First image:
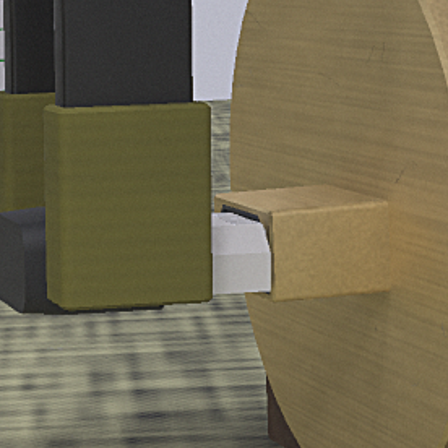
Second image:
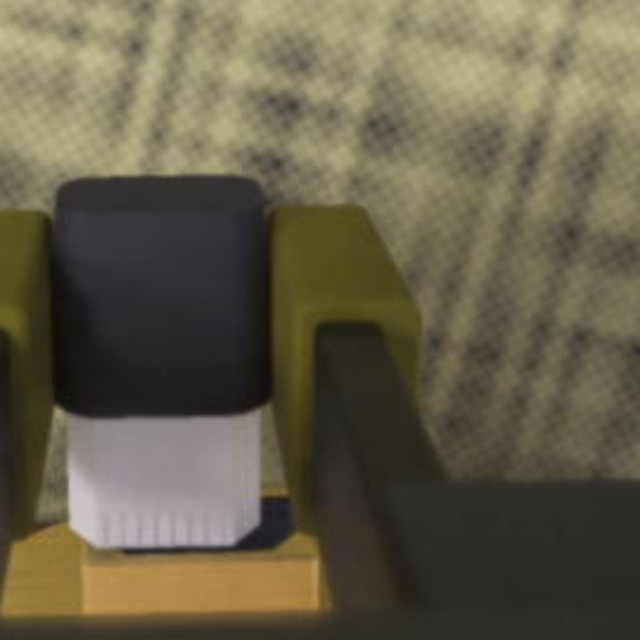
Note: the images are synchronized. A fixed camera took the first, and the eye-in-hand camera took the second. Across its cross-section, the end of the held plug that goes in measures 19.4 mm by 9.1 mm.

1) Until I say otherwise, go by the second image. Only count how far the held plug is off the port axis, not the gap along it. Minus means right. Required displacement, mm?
-3.4 mm

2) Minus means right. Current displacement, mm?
3.4 mm

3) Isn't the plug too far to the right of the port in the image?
No

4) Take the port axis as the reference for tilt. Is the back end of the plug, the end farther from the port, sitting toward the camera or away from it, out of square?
Toward the camera

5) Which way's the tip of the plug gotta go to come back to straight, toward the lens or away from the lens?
Toward
